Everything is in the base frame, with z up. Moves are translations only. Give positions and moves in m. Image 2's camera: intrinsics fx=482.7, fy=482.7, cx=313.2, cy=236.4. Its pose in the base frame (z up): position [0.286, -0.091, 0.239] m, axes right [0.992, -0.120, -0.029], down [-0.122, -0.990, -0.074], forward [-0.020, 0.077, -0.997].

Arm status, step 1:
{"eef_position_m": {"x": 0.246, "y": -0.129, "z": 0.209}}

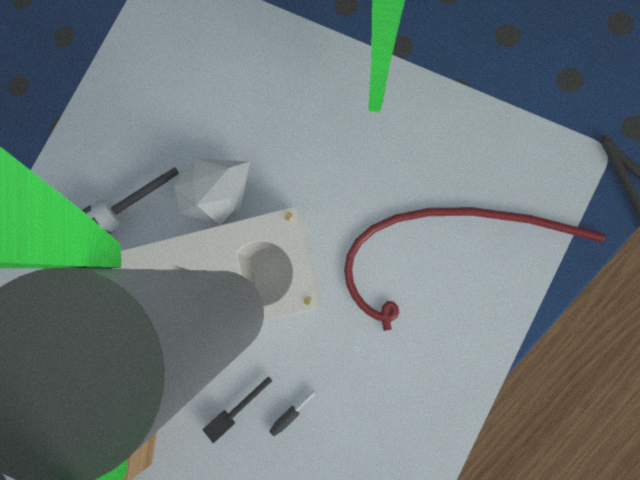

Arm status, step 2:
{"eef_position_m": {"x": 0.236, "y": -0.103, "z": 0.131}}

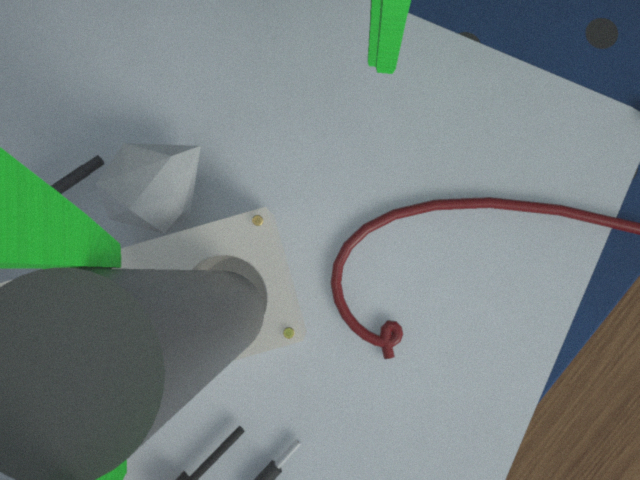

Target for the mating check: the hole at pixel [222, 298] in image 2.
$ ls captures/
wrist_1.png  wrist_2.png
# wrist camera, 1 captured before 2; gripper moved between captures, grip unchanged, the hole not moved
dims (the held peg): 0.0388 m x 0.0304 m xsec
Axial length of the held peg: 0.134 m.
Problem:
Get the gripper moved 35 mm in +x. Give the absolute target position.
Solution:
{"x": 0.271, "y": -0.103, "z": 0.131}
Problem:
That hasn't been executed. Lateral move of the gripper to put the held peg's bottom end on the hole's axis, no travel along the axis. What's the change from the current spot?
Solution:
{"x": -0.001, "y": 0.006, "z": 0.000}
